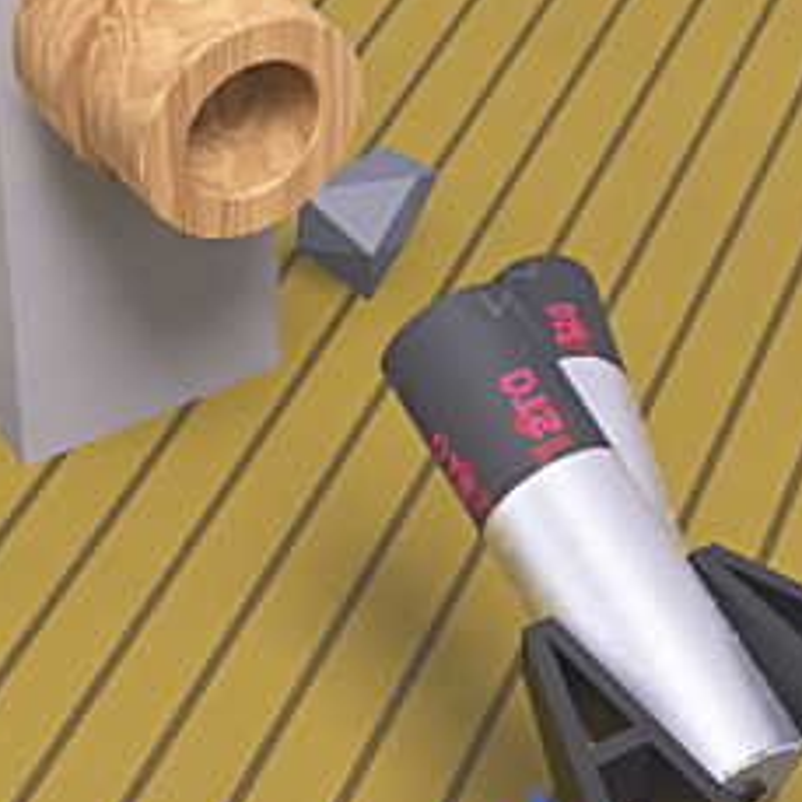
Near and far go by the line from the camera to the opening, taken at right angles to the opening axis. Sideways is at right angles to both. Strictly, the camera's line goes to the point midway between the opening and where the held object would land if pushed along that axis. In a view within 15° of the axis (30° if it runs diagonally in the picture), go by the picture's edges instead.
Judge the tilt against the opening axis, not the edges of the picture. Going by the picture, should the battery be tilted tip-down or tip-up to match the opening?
tip-down
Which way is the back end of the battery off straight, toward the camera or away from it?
Away from the camera, by 15.1°.
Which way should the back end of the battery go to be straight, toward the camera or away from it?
Toward the camera, by 15.1°.
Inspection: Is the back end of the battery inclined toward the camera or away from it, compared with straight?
The back end is inclined 15.1° away from the camera.
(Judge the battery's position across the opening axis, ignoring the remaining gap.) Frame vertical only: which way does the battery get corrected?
Toward the top
